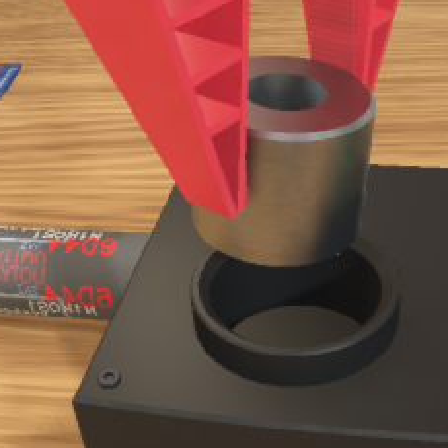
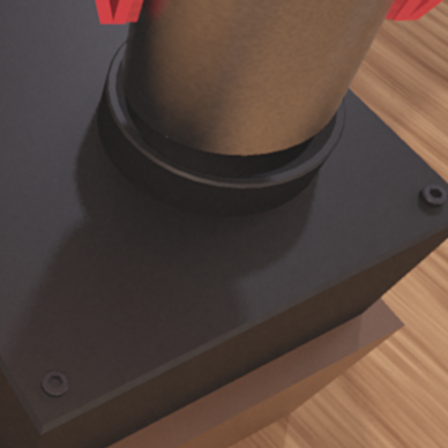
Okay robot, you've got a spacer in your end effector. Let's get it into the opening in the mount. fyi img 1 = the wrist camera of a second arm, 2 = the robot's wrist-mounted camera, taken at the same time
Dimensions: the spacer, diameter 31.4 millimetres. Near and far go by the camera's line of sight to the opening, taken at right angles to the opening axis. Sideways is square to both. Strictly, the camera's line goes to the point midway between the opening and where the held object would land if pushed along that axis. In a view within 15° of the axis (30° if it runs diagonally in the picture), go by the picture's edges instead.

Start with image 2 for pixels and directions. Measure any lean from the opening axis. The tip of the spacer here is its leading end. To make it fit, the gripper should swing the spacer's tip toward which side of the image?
Left
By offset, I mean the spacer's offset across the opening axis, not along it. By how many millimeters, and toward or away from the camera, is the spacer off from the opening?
8 mm toward the camera.
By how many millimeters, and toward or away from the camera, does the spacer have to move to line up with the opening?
8 mm away from the camera.
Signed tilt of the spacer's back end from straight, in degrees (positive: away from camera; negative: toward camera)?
+2°
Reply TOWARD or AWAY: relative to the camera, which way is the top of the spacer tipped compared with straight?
AWAY
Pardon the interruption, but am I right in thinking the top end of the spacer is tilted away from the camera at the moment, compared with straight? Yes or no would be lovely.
Yes
